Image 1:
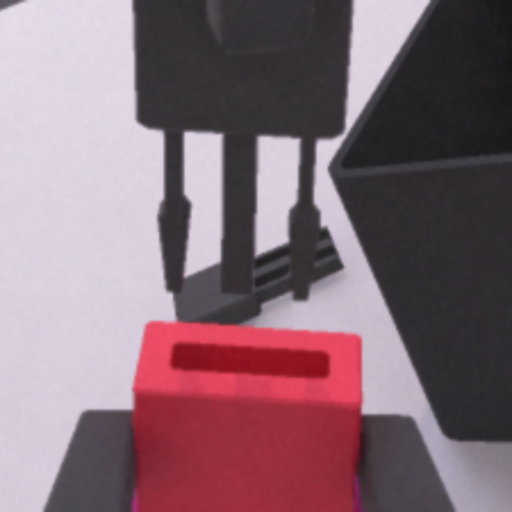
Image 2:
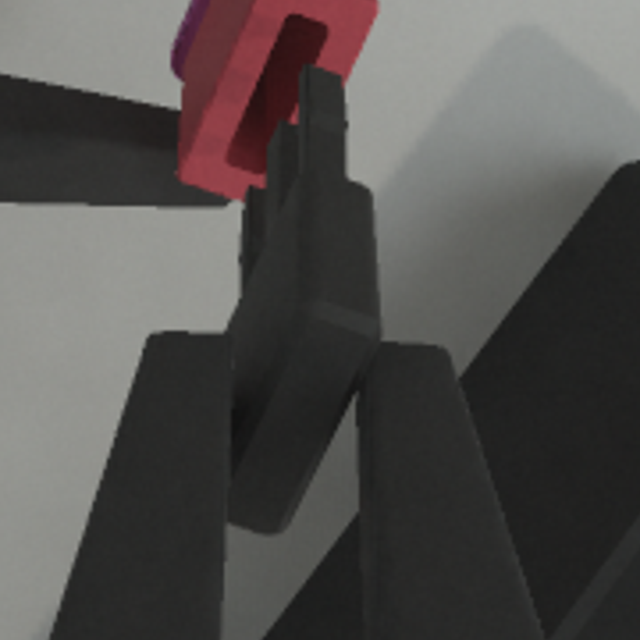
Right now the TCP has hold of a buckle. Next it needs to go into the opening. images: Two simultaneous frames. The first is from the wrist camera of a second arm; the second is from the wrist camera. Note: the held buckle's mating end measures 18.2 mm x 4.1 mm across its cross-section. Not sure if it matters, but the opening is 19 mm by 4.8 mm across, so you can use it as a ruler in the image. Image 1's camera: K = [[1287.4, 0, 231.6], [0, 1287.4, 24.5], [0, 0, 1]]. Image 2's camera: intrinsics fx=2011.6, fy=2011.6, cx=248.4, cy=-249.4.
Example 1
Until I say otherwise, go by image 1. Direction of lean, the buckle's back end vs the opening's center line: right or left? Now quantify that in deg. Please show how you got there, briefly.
Tip at (237, 285)
30 mm back along its center line: (242, 64)
If it were straight, that would be at (242, 60)
The difference has a component of 0.2 px right
At about 9.56 px/mm, that's 0.2 / 9.56 = 0.0 mm
Its back end leans asin(0.0 / 30) = 0° that way
=> 0 deg
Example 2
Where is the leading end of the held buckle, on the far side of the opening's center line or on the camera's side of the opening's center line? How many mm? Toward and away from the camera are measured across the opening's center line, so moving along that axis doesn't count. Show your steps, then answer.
Image 1: tip at (237, 285), opening at (249, 360)
Image 2: tip at (292, 138), opening at (276, 95)
Let g be the gap along the axis, d the offset away from image 1's camera, and s the offset to the right in image 1
s ≈ -1.6 mm
In image 1 it looks 8.3 mm out along the axis: 0.73 g + 0.68 d = 8.3
In image 2 it looks 1.5 mm across the axis (right is positive): 0.94 d - 0.34 s = 1.5
Solving: g = 10.4 mm, d = 1.0 mm
=> far side, 1.0 mm
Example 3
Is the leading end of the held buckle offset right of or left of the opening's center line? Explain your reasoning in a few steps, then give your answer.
Tip at (237, 285), opening at (249, 360)
Gap along the axis ≈ 10.5 mm
Pushed straight in, it lands at (236, 353)
Its miss has a component of 13.4 px left
Scale that way ≈ 8.38 px/mm
Offset = 13.4 / 8.38 = 1.6 mm
=> left
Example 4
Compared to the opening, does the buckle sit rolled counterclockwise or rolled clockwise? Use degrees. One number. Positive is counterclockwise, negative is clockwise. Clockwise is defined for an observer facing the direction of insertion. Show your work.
Across its tip, its midline runs from (167, 280) to (308, 290)
Matched to the opening, that would run from (167, 281) to (308, 289)
So it's rolled about 0°
=> 0
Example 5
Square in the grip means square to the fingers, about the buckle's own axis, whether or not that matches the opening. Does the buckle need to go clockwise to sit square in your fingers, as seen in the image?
No
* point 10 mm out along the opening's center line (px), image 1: (251, 294)
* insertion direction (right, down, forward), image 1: [-0.01, 0.88, 0.47]
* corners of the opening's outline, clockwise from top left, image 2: (288, 10), (332, 26), (264, 177), (221, 163)
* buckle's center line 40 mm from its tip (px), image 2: (292, 400)
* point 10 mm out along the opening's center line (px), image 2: (277, 146)
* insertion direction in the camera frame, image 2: [0.00, -0.34, 0.94]
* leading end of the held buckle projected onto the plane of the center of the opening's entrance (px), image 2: (290, 85)
